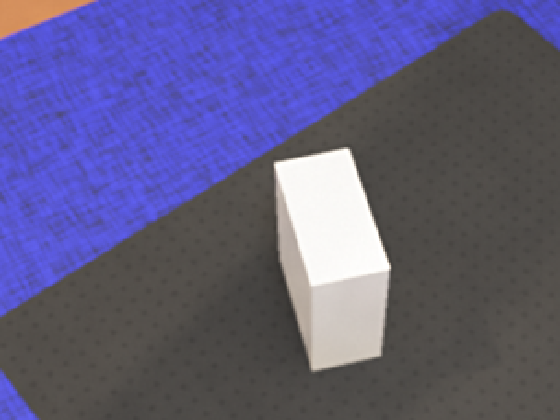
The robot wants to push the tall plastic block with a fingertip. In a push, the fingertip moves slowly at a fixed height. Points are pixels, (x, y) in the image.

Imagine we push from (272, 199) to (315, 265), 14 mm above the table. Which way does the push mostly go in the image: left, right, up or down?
down

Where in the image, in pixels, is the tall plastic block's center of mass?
(329, 263)

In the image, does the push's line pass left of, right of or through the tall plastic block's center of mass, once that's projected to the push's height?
Through it

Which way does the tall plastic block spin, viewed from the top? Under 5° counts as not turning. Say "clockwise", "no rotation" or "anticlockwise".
no rotation
